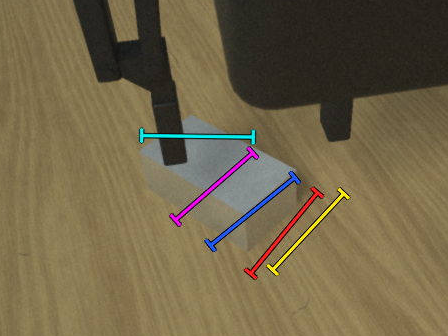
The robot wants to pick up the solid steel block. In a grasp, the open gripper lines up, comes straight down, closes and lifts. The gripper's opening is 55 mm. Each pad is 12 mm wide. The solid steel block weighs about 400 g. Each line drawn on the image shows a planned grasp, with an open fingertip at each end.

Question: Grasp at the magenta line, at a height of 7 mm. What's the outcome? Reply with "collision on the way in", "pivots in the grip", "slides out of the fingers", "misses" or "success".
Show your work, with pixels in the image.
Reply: Open fingertips: (175, 220) and (252, 152)
Way in: clear.
The fingers overlap it by 16 mm from their tips.
Width at the pads: 34 mm
Once gripped, the pads press on it head-on.
Weight: about 400 g
Center of mass: (218, 179), 2 mm horizontally from the middle of where it's gripped
The pads can hold that.
Answer: success
